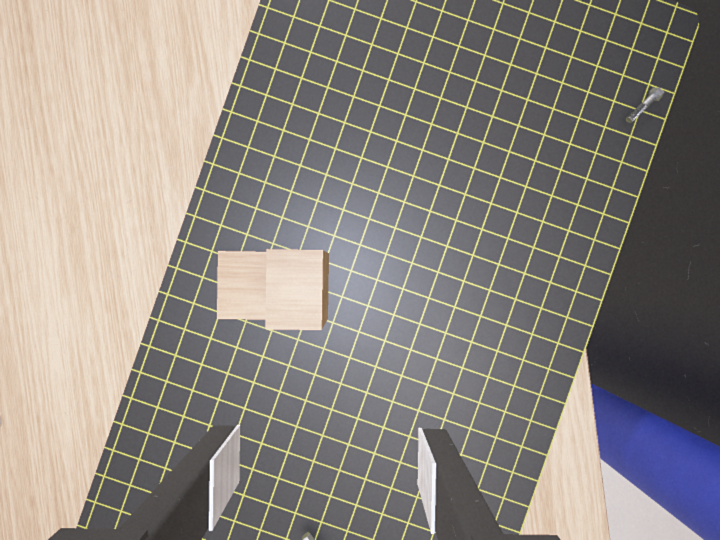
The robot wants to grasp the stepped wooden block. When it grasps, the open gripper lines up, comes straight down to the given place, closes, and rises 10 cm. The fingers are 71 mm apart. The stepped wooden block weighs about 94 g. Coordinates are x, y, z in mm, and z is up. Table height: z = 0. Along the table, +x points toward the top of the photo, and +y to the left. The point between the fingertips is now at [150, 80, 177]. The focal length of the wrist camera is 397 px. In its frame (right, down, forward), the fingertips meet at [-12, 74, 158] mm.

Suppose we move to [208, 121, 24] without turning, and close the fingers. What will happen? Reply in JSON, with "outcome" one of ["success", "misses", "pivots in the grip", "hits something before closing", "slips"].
{"outcome": "success"}

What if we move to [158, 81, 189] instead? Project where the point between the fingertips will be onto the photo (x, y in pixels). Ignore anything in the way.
[324, 448]

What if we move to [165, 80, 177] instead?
[329, 416]

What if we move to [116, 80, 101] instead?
[338, 451]

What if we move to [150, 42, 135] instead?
[411, 415]
